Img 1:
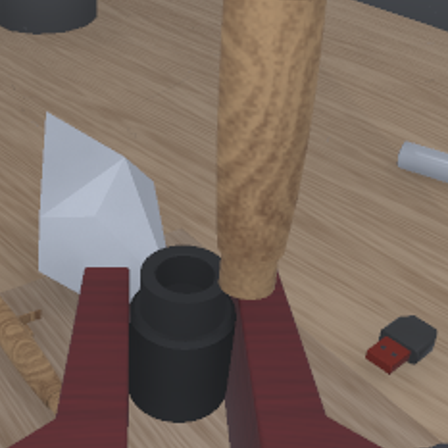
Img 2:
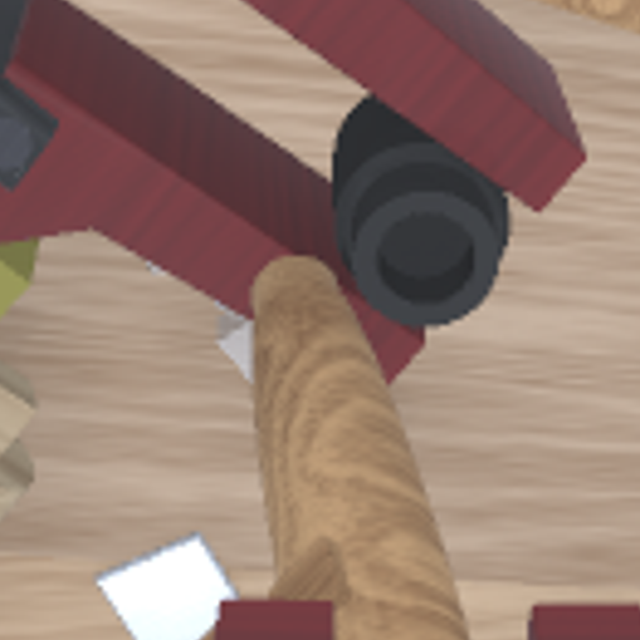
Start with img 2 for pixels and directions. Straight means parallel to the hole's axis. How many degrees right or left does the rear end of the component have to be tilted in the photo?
8° left.
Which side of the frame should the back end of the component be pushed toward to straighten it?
Left
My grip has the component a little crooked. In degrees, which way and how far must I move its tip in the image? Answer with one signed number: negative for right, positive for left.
-8°
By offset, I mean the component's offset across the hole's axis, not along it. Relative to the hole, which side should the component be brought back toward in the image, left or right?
Right
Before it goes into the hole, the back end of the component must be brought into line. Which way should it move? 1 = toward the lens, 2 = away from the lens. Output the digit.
1
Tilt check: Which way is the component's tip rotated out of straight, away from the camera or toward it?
The tip is rotated 9° toward the camera.
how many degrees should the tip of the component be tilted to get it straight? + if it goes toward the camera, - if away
-9°
